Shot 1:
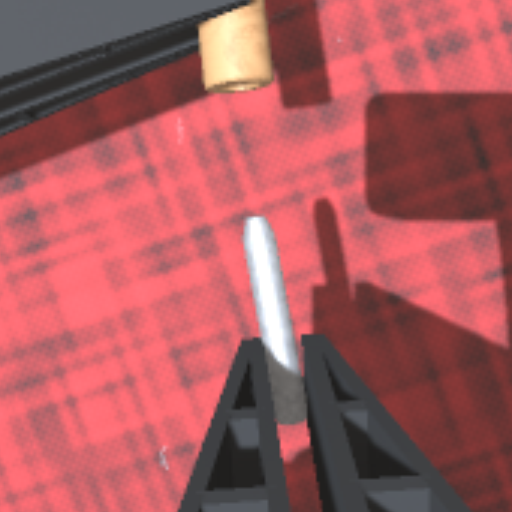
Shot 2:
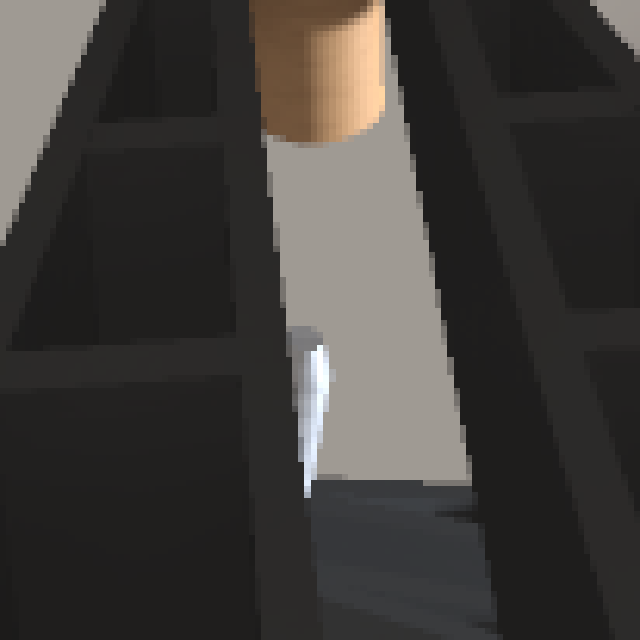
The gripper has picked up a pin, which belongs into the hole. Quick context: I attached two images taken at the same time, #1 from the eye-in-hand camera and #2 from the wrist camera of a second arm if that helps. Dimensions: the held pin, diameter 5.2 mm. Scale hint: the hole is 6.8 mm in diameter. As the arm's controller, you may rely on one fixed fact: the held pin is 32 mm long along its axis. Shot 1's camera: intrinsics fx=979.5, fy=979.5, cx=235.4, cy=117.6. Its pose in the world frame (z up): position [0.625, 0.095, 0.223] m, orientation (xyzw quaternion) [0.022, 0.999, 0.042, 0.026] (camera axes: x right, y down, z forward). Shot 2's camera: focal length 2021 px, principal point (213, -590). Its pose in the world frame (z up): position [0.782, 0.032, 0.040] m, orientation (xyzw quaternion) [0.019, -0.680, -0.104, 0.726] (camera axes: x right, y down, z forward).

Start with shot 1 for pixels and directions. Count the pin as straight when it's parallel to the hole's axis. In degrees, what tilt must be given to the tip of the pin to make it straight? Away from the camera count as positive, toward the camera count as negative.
+10°

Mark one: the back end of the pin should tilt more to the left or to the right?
left

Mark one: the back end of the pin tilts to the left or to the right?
right

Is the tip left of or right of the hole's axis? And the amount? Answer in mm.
right, 0.1 mm
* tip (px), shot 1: (255, 216)
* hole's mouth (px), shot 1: (239, 86)
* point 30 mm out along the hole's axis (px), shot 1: (261, 277)
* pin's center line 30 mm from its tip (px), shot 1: (290, 403)
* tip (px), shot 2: (304, 338)
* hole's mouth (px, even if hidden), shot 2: (313, 107)
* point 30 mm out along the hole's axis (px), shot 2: (328, 438)
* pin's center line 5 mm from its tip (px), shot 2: (295, 389)
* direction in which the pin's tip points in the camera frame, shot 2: [0.13, -0.96, -0.26]
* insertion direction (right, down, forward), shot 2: [-0.05, -0.98, -0.20]
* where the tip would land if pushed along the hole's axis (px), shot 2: (294, 108)
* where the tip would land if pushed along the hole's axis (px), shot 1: (240, 88)
